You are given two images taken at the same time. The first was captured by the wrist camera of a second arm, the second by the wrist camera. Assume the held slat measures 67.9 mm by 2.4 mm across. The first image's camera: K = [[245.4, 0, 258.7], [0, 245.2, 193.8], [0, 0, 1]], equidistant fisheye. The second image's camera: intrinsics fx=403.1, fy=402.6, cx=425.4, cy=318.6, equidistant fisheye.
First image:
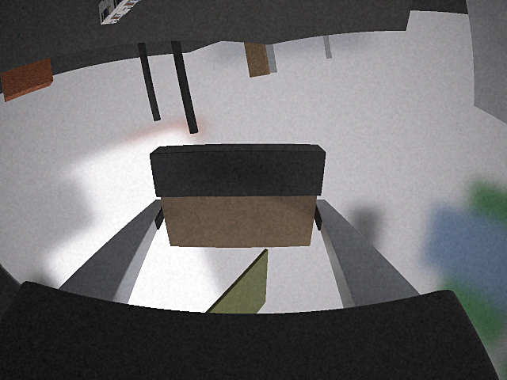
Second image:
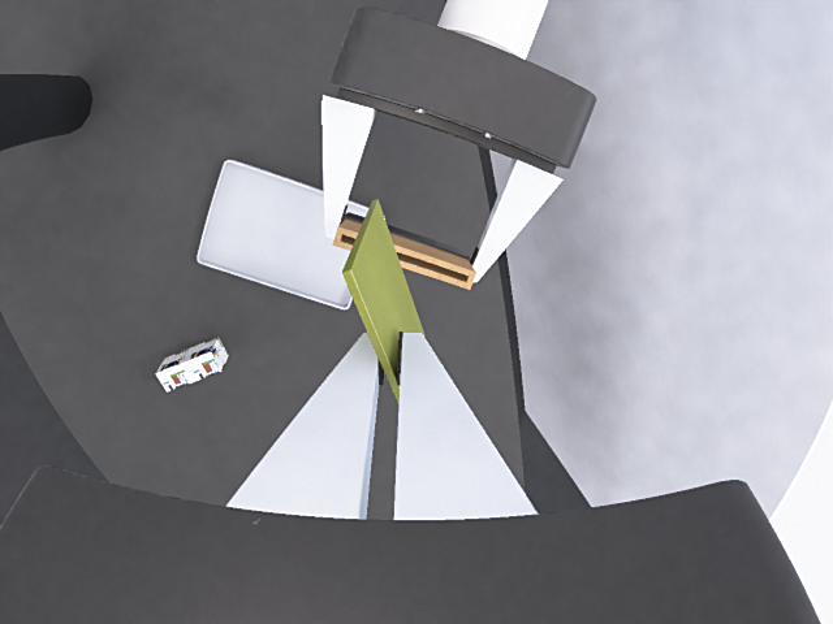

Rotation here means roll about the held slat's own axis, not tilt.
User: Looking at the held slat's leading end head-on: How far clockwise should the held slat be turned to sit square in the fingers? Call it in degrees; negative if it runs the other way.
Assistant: -16.8
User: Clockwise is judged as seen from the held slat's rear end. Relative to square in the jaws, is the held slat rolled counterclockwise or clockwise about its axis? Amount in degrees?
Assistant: Counterclockwise, 16.8 deg
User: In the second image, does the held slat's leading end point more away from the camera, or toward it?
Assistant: Away
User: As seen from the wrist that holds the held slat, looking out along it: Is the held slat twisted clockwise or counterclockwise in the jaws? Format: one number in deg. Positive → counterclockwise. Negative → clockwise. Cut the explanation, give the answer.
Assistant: 16.8
